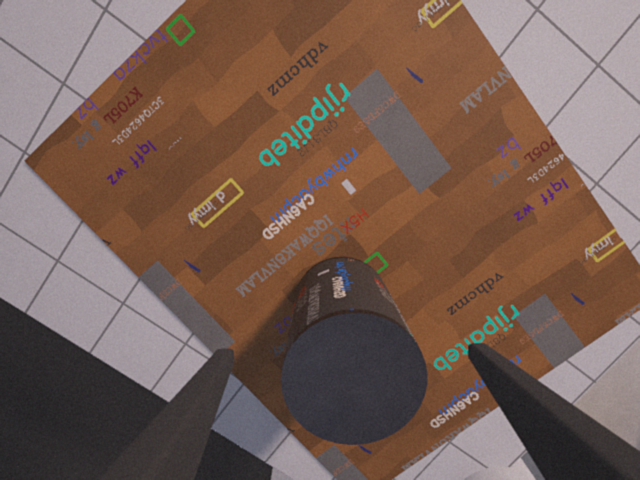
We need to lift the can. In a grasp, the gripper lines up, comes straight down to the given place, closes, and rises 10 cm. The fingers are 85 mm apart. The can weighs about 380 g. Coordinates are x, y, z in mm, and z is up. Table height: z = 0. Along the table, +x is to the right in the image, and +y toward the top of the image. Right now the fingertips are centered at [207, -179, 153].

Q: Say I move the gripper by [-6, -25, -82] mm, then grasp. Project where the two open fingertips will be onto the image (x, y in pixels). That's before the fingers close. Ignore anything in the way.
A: [257, 322] and [398, 319]

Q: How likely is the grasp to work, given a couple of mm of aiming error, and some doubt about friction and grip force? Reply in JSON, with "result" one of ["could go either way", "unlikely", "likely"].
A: {"result": "unlikely"}
